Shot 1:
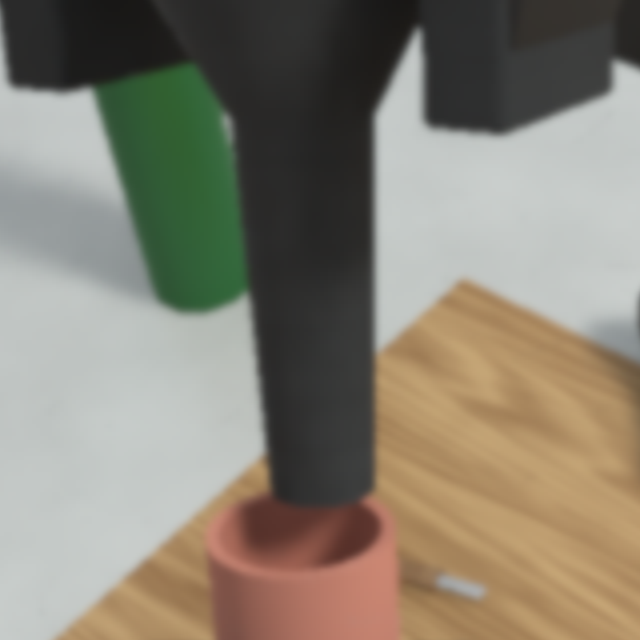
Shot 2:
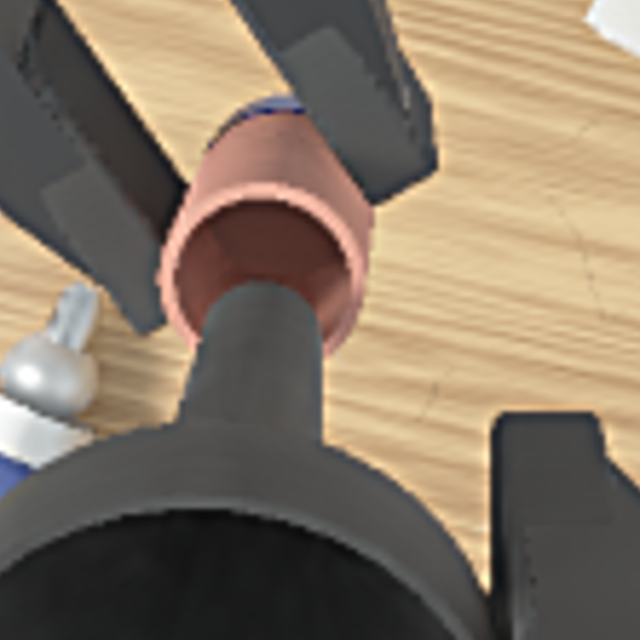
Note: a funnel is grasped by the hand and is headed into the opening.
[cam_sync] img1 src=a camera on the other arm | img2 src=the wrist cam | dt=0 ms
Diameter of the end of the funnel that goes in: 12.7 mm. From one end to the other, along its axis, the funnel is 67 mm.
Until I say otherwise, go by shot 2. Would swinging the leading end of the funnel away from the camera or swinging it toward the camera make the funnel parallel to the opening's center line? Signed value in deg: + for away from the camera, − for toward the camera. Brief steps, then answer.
Leading end at (261, 337)
30 mm back along its center line: (240, 493)
If it were straight, that would be at (227, 474)
The difference has a component of 15.6 px away from the camera
At about 12.71 px/mm, that's 15.6 / 12.71 = 1.2 mm
Its rear end leans asin(1.2 / 30) = 2° that way, so its leading end points toward the camera
So: 2
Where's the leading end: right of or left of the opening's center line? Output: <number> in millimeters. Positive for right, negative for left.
1.1
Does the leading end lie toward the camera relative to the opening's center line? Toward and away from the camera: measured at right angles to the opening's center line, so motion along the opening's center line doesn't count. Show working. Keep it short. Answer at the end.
Shot 2: leading end at (261, 337), opening at (262, 281)
Shot 1: leading end at (323, 486), opening at (300, 529)
Let g be the gap along the axis, d the offset away from shot 2's camera, and s the offset to the right in shot 2
s ≈ 1.1 mm
In shot 2 it looks 4.6 mm out along the axis: 0.32 g + 0.95 d - 0.01 s = 4.6
In shot 1 it looks 4.0 mm out along the axis: 0.88 g + 0.3 d + 0.37 s = 4.0
Solving: g = 2.7 mm, d = 3.9 mm
So: no
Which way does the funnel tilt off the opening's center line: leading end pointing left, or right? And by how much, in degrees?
left, 2°
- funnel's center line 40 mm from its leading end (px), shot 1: (300, 57)
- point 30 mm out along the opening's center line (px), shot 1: (279, 221)
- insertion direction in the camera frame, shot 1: [0.03, 0.90, 0.43]
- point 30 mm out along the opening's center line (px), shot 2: (228, 408)
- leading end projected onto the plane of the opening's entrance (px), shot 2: (264, 327)
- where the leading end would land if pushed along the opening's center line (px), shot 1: (324, 511)
